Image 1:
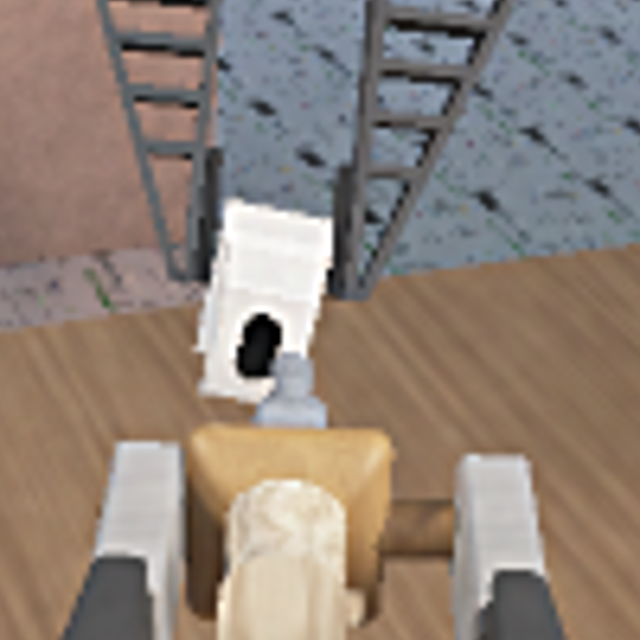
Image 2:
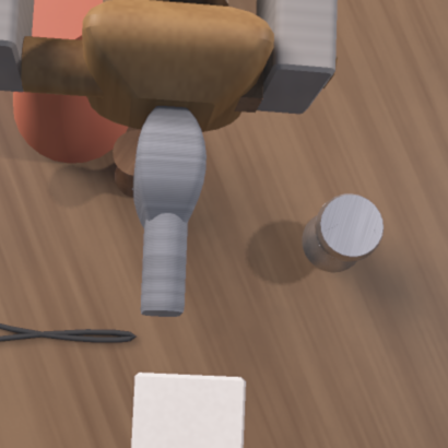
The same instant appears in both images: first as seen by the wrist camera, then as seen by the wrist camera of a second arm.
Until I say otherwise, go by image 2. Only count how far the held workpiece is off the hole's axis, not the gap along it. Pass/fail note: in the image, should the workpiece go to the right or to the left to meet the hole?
To the right
